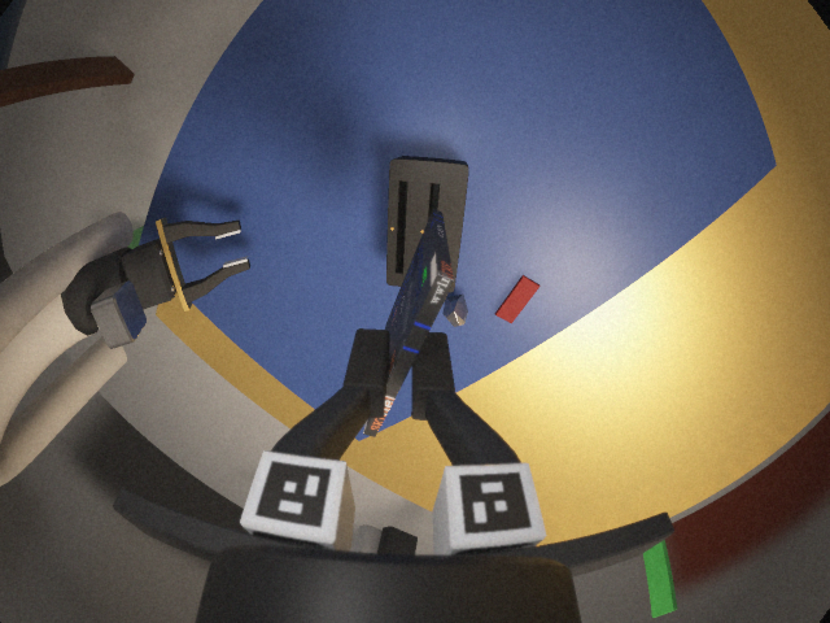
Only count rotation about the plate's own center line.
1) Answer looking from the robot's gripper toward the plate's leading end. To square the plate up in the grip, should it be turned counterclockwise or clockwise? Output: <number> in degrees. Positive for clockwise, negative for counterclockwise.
-17
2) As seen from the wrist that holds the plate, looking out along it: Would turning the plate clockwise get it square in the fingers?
No
